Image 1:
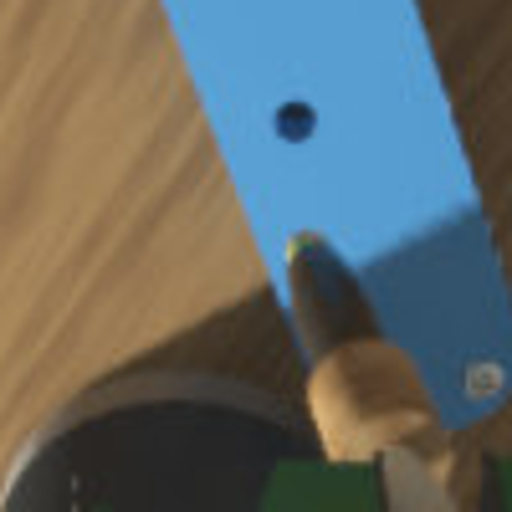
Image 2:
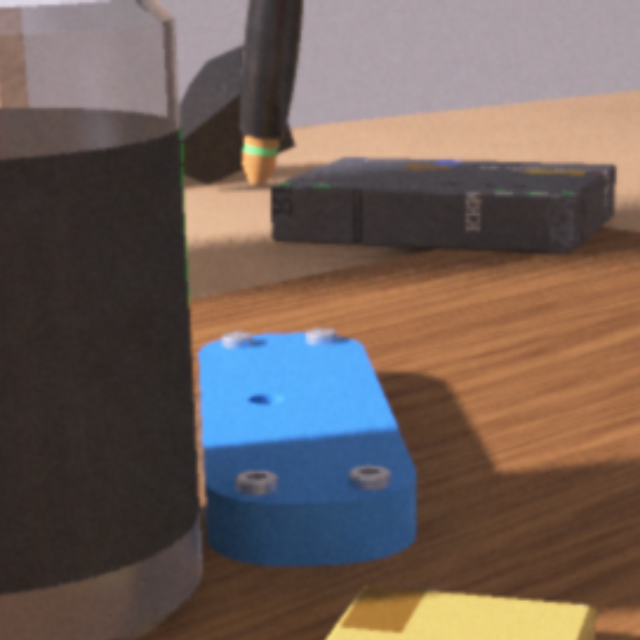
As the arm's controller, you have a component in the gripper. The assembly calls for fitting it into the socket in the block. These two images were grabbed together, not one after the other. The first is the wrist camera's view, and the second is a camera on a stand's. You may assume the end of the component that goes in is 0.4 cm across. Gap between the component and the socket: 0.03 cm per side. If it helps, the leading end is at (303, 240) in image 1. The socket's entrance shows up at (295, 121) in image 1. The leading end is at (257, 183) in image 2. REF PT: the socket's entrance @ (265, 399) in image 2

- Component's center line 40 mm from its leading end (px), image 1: (399, 474)
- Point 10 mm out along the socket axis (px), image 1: (298, 162)
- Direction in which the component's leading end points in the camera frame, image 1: [-0.11, -0.53, 0.84]
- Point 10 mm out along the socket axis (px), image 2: (263, 320)
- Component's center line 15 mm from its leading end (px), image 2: (271, 53)
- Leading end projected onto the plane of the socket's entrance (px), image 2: (264, 399)
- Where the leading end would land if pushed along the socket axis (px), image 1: (294, 122)
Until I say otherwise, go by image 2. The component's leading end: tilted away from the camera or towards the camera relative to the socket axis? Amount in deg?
Away, 2°
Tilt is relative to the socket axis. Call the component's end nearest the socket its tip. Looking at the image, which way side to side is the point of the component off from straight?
Left
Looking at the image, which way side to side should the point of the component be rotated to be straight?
Right
